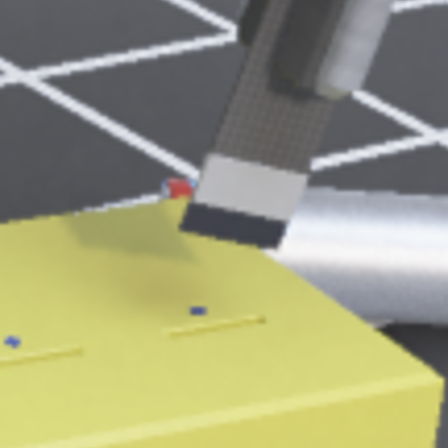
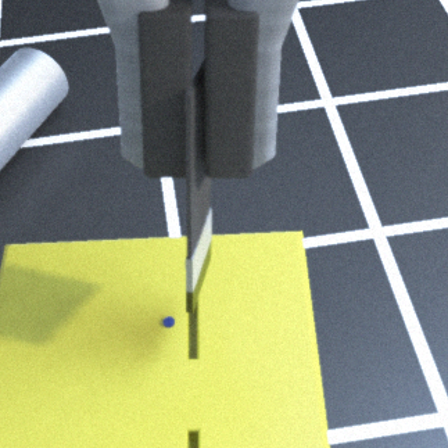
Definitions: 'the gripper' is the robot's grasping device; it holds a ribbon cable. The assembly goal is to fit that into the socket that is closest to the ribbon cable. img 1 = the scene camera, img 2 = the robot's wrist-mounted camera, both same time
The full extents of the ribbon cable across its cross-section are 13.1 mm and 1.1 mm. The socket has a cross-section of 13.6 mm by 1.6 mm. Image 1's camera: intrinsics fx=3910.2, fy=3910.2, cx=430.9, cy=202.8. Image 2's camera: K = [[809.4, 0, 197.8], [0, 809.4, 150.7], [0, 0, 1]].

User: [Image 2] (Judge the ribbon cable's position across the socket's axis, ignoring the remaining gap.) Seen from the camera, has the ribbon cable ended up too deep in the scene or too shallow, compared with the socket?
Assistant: Too shallow
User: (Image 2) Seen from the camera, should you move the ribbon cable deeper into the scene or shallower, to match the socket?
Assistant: Deeper
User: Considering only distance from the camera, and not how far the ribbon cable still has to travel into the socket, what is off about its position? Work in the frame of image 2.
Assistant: It is too close to the camera
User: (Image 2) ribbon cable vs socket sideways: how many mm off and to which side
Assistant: 1.7 mm, right
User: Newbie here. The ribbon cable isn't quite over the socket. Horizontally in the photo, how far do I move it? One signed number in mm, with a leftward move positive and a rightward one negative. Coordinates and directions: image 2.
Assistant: +1.7 mm
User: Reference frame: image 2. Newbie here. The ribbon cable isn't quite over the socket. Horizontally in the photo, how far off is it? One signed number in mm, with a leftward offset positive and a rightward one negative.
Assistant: -1.7 mm
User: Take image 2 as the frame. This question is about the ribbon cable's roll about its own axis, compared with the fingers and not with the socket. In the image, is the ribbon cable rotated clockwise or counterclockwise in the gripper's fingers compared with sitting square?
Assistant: clockwise
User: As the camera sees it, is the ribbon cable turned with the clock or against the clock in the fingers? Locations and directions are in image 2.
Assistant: with
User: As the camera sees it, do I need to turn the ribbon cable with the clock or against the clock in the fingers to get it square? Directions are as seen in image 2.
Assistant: against
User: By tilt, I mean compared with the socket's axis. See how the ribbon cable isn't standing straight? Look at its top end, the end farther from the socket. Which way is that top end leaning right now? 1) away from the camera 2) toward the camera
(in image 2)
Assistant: 1
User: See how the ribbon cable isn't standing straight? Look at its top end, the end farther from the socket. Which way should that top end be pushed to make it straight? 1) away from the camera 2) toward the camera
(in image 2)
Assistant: 2
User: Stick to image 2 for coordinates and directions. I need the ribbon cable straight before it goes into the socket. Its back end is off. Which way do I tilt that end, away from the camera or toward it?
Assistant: Toward the camera.
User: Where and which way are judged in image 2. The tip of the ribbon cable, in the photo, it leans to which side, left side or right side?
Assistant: left
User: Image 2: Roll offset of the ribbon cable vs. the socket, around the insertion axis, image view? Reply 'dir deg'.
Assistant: cw 13
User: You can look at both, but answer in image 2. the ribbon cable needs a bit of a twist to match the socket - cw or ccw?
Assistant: ccw
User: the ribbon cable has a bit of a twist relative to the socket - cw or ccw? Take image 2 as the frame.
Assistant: cw
